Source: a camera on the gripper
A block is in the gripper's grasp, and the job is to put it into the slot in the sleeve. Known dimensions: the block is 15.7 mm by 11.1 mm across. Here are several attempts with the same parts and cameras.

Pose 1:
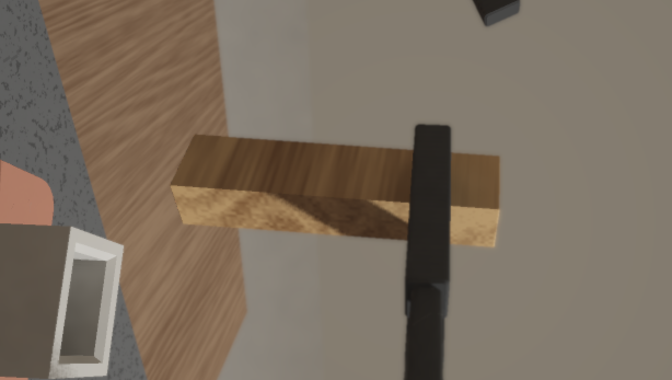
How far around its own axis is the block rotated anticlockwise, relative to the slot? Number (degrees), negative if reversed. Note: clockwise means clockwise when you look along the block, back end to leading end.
-32
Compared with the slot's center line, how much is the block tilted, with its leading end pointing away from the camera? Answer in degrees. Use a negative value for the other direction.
2
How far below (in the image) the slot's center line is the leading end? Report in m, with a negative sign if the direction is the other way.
-0.0257
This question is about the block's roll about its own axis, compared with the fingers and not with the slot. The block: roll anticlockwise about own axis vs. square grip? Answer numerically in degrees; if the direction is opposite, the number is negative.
0
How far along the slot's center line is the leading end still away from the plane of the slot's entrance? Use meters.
0.0101 m

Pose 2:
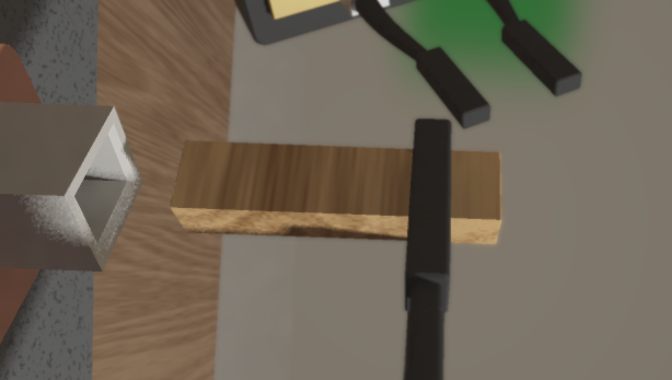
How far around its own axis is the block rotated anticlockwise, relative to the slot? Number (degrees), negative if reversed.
16
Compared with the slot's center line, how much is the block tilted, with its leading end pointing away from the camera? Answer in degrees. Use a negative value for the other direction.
0
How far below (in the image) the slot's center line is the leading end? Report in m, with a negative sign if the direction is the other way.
-0.0009
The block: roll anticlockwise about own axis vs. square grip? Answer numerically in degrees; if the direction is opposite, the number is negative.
16
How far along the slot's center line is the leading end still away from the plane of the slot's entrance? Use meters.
0.0129 m

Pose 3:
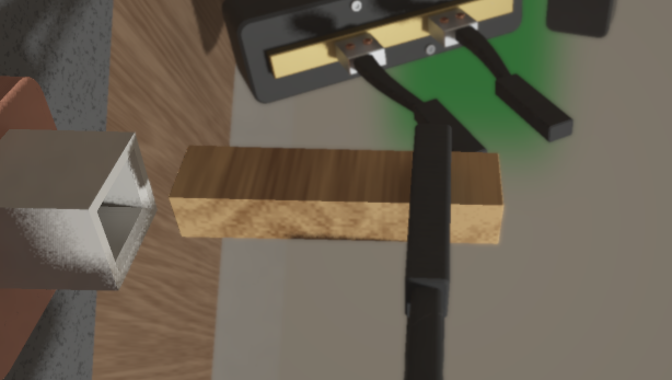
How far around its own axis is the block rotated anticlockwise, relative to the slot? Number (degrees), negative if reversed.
6
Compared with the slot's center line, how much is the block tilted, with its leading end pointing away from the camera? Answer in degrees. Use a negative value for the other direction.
0
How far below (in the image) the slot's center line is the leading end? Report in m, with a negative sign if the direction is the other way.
-0.0042
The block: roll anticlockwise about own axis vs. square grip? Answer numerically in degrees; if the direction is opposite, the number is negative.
-1
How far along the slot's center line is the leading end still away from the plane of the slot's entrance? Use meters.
0.0110 m

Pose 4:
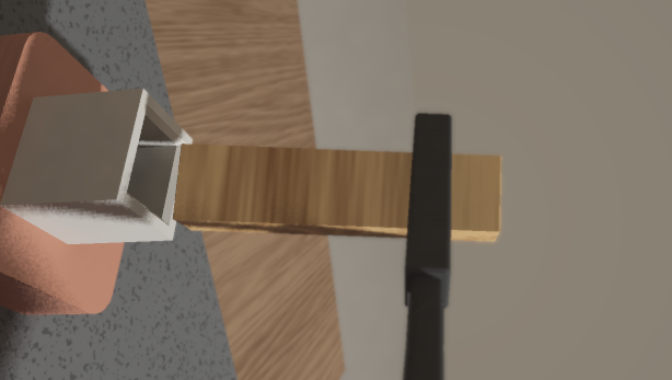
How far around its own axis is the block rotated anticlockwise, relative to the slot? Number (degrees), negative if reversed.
12
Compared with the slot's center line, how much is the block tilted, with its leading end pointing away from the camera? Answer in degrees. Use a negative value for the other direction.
-10
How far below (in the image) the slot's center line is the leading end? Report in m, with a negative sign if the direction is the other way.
0.0049
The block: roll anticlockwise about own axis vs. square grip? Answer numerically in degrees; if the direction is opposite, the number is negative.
31
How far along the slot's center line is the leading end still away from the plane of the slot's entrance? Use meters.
0.0075 m

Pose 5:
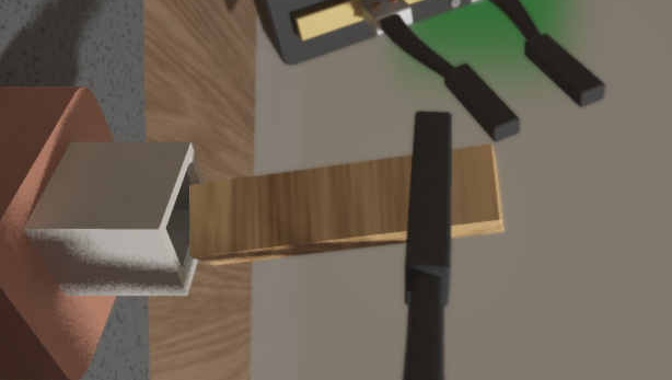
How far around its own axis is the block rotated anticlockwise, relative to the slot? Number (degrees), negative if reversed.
30
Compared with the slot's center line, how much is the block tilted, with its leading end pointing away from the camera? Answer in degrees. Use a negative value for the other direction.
8
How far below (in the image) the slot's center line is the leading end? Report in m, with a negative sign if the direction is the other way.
0.0017
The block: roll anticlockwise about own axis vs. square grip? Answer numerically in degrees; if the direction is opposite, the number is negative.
30
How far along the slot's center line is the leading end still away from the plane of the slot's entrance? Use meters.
0.0017 m

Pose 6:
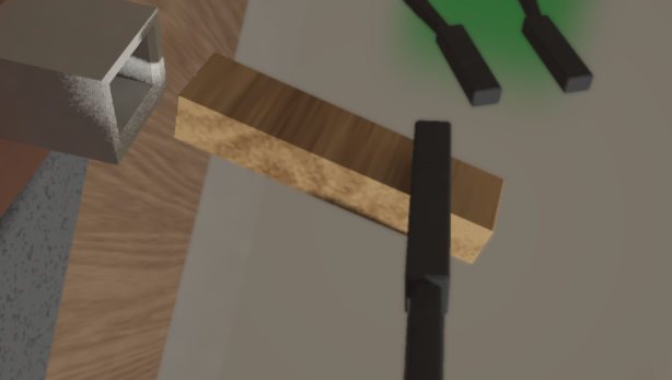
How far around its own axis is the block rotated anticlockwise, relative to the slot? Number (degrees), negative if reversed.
-1
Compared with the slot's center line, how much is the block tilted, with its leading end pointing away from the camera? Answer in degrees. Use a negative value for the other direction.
-2
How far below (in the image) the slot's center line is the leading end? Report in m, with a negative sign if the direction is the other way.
-0.0009
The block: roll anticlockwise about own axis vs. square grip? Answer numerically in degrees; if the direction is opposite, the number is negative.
-2
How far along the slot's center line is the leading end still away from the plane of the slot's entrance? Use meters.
0.0118 m

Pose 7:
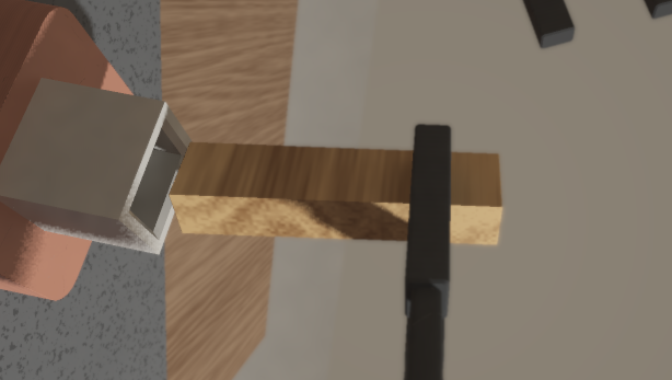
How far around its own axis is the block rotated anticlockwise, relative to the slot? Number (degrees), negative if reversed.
-23
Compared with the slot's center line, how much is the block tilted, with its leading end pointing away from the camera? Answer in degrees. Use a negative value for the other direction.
-3
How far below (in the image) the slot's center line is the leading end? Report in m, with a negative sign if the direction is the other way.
0.0003
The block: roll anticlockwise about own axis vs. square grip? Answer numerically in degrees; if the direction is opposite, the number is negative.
0
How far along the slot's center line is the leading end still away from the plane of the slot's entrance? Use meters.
0.0041 m

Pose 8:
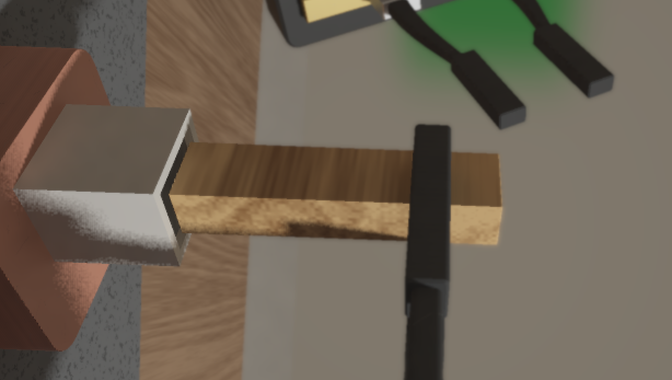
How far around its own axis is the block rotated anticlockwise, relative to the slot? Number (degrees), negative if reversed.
0
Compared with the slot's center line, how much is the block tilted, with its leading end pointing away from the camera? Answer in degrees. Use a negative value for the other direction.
0
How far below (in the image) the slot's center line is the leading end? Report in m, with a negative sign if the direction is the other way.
0.0000
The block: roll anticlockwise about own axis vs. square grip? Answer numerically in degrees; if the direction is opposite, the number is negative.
0
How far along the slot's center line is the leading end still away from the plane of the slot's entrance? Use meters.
0.0002 m
